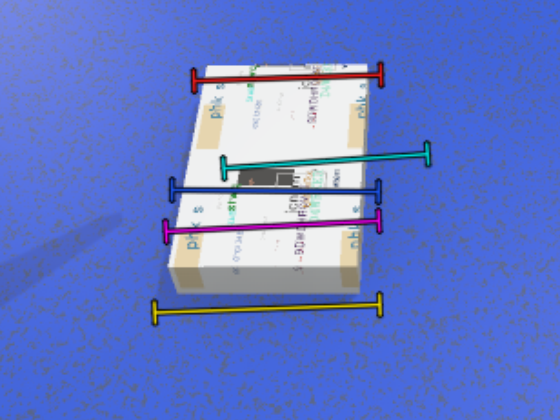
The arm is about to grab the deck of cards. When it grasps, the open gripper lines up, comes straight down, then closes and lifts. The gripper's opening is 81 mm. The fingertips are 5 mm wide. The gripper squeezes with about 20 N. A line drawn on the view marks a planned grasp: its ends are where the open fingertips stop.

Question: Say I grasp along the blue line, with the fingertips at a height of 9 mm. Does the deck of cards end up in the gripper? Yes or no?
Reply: Yes
